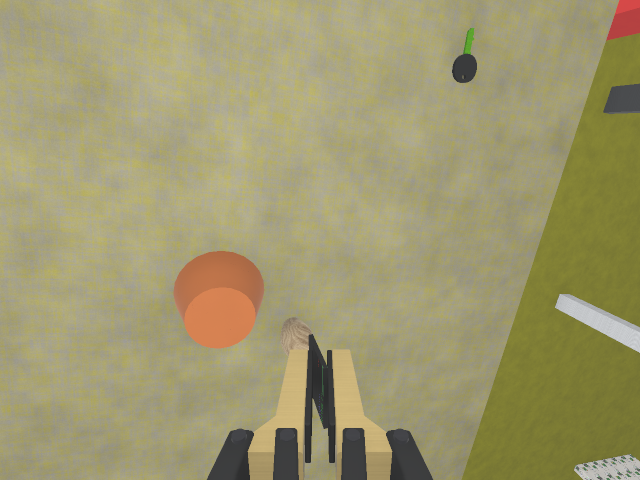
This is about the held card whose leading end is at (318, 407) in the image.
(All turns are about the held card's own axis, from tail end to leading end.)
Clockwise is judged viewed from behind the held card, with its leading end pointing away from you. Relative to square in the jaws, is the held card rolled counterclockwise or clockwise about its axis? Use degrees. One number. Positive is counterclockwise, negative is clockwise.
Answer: +16
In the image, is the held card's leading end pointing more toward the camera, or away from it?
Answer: away
